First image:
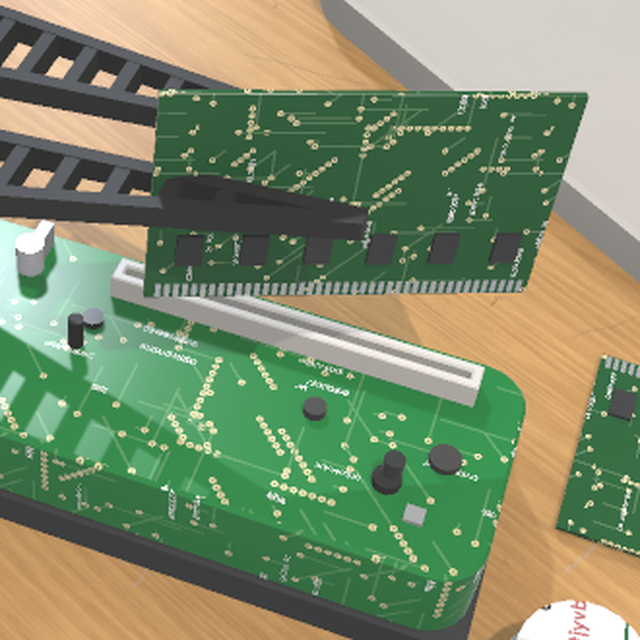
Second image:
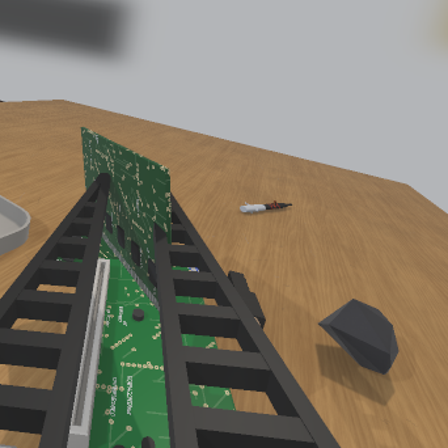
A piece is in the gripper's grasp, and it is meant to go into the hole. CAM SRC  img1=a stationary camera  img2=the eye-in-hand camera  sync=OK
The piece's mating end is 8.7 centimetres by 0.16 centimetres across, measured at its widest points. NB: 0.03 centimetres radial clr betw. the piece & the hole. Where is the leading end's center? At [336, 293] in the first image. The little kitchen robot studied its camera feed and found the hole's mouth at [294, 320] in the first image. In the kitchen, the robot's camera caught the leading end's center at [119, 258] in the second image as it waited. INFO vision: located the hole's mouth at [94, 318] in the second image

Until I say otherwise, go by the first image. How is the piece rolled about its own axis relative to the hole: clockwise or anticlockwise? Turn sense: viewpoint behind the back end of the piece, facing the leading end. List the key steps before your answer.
Across its leading end, its midline runs from [152, 295] to [514, 290]
Matched to the hole, that would run from [163, 242] to [519, 346]
So it's rolled about 26° anticlockwise
Final answer: anticlockwise

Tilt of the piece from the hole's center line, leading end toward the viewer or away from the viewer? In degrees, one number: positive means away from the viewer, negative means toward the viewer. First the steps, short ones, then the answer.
Leading end at [336, 293]
50 mm back along its center line: [374, 107]
If it were straight, that would be at [370, 120]
The difference has a component of 14.0 px away from the viewer
At about 3.2 px/mm, that's 14.0 / 3.2 = 4.4 mm
Its back end leans asin(4.4 / 50) = 5° that way, so its leading end points toward the viewer
Final answer: -5

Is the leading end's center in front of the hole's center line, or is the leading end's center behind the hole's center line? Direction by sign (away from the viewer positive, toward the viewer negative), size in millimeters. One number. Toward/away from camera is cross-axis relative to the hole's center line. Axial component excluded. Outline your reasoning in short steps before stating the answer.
The first image: leading end at [336, 293], hole at [294, 320]
The second image: leading end at [119, 258], hole at [94, 318]
Let g be the gap along the axis, d the offset away from the first image's camera, and s the offset to the right in the first image
s ≈ 8.5 mm
In the first image it looks 7.6 mm out along the axis: 0.67 g + 0.74 d - 0.01 s = 7.6
In the second image it looks 10.7 mm across the axis (right is positive): -1.0 d - 0.06 s = 10.7
Solving: g = 23.9 mm, d = -11.2 mm
Final answer: -11.2

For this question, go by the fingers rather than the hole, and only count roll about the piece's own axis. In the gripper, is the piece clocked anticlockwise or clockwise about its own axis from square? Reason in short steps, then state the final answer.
Across its leading end, its midline runs from [152, 295] to [514, 290]
Square in the fingers, that would run from [163, 242] to [519, 346]
So it's rolled about 26° anticlockwise
Final answer: anticlockwise

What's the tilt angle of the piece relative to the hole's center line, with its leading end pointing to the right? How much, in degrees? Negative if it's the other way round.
-1
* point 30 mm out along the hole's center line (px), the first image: [309, 232]
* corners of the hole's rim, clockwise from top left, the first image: [133, 268], [466, 368], [464, 375], [130, 274]
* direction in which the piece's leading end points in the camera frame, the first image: [-0.08, 0.73, 0.68]
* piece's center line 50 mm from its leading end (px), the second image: [113, 150]
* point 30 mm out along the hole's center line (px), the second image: [95, 256]
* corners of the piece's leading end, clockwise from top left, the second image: [89, 221], [91, 220], [170, 320], [166, 321]
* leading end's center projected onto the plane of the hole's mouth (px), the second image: [117, 304]
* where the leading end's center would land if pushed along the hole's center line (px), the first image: [323, 361]

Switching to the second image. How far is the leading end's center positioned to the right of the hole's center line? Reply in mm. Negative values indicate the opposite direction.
10.4

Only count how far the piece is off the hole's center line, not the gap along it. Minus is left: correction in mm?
-10.4 mm
